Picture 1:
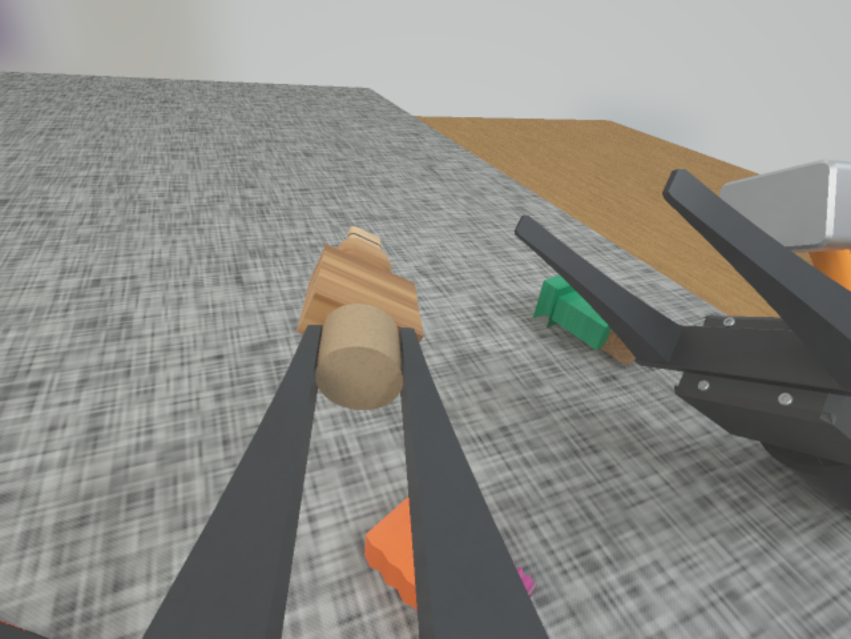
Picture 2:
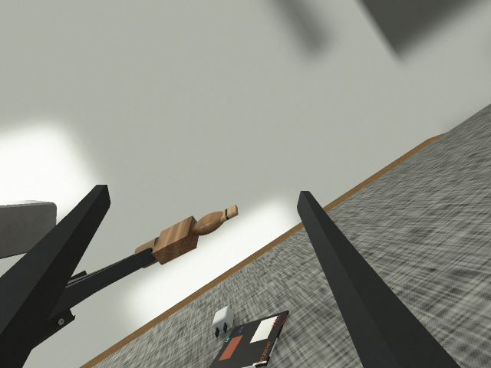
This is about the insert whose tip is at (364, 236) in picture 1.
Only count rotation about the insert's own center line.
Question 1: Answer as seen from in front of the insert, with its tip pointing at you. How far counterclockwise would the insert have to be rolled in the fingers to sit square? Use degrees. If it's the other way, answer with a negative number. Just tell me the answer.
-23
